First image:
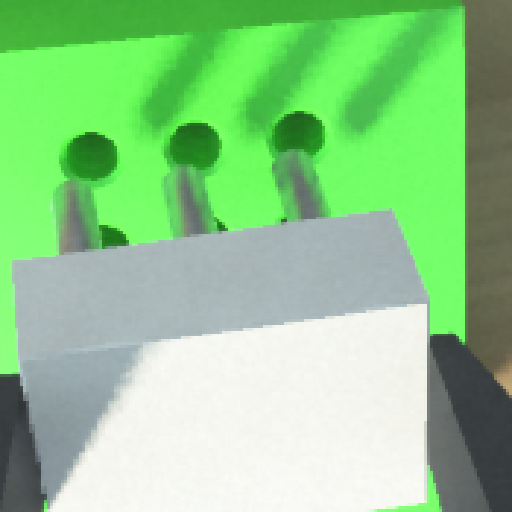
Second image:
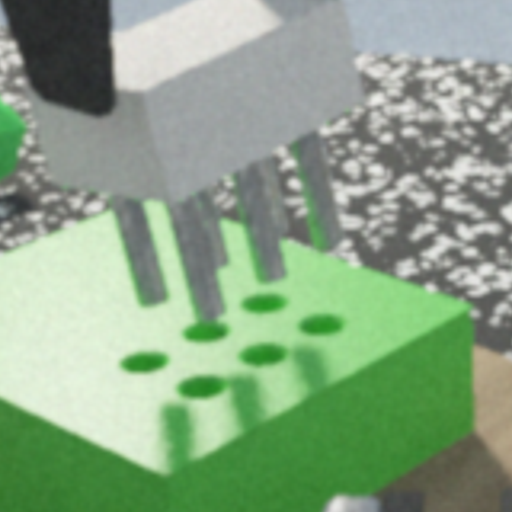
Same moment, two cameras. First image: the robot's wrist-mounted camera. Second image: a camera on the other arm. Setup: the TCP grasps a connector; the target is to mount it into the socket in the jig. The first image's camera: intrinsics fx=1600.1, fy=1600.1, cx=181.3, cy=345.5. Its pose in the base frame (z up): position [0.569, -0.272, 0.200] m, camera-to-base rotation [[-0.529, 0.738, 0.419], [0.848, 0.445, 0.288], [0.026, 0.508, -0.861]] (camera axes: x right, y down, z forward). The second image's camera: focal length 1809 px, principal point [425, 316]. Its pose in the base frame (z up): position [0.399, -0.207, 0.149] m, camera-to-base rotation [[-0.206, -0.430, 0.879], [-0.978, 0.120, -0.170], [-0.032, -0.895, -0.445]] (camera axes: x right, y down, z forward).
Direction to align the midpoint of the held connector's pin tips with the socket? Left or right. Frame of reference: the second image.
left
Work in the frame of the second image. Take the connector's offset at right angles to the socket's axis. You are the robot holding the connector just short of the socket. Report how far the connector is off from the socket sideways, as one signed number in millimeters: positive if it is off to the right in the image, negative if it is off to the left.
+2 mm
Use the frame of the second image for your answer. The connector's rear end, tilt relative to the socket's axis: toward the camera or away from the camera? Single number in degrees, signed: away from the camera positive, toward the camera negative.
2
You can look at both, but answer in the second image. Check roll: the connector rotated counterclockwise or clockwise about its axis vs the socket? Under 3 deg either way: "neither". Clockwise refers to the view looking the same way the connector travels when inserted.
neither
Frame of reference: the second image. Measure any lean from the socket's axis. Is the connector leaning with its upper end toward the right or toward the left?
Its upper end is leaning toward the left.
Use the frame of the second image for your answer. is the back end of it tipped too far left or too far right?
left
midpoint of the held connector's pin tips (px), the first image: [187, 229]
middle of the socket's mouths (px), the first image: [200, 195]
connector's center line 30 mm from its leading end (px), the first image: [226, 400]
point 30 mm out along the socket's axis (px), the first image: [210, 323]
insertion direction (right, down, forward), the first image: [-0.03, -0.51, 0.86]
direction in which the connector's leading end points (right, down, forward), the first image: [-0.12, -0.60, 0.79]
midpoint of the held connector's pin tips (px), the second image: [243, 271]
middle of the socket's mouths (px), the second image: [234, 343]
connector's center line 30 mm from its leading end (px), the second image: [193, 72]
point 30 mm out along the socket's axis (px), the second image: [217, 149]
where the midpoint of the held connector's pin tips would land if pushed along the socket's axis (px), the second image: [249, 341]
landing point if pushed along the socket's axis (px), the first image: [184, 186]
